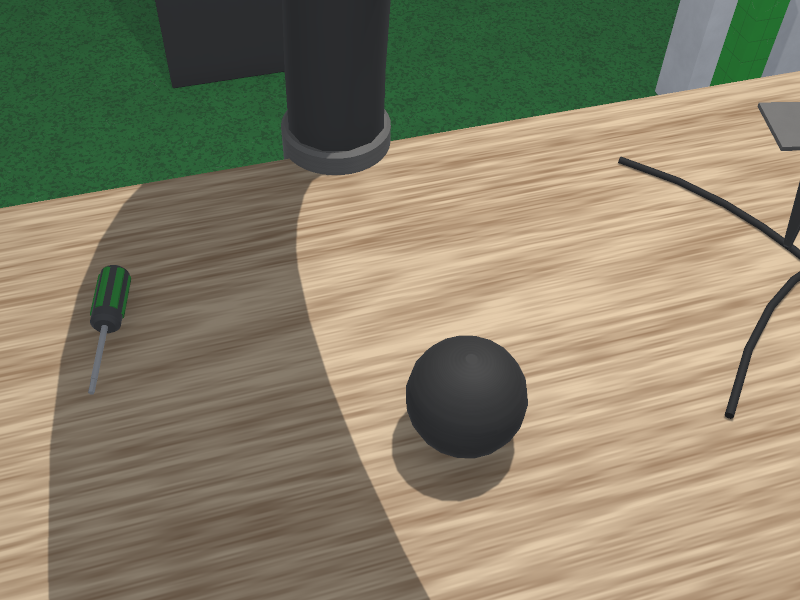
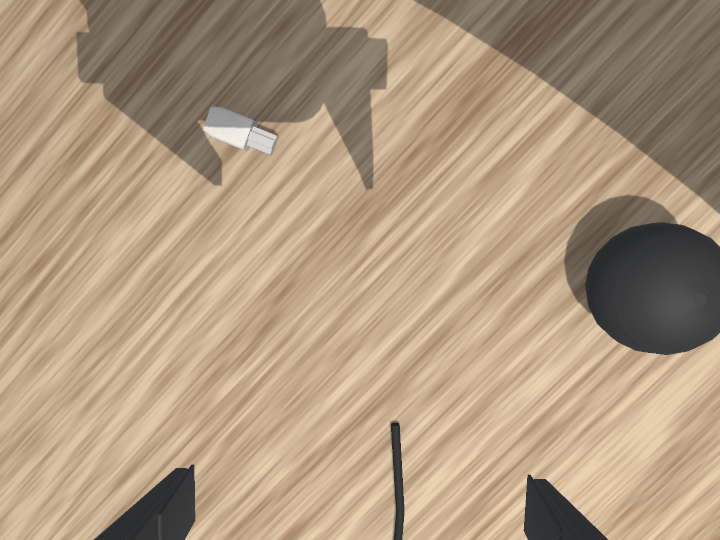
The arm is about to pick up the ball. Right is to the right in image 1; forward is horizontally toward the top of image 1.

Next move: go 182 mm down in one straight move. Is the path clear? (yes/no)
yes
